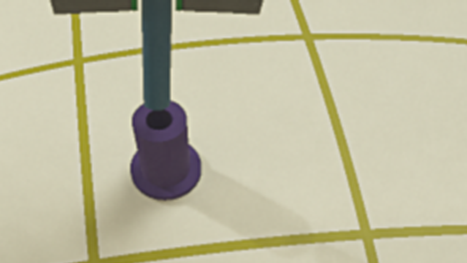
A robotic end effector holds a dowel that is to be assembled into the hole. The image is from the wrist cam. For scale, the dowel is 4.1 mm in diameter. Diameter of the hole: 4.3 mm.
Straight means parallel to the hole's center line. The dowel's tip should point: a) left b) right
b
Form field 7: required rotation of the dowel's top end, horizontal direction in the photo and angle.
Left, 5.9°
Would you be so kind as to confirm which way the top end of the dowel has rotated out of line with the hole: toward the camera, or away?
Away
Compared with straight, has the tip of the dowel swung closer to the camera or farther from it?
closer
